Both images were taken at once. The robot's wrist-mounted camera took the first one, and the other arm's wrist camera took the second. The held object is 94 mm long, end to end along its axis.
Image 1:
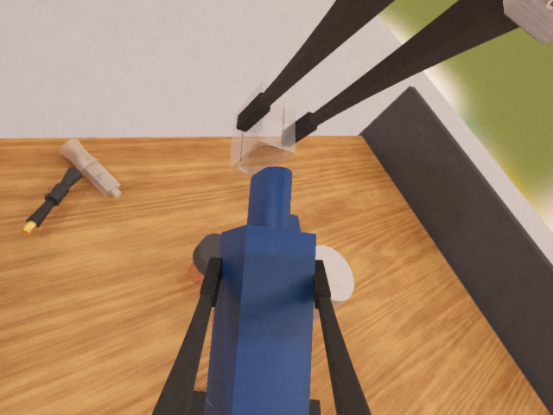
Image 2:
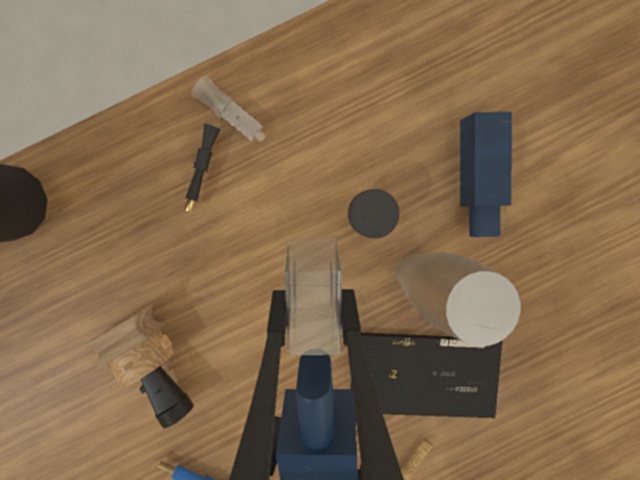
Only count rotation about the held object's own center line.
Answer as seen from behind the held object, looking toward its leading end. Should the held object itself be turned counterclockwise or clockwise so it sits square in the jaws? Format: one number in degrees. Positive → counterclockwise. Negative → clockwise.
+25
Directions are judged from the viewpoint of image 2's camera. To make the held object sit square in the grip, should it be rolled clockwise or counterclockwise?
clockwise
